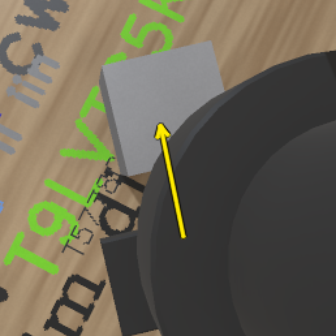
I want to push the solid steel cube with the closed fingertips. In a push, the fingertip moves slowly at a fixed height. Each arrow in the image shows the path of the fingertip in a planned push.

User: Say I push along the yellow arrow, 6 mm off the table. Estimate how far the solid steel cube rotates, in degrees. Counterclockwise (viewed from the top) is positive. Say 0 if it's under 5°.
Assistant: 0

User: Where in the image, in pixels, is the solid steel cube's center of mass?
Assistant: (162, 112)

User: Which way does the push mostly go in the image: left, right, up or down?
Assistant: up

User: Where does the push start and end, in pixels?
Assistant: From (183, 236) to (160, 125)
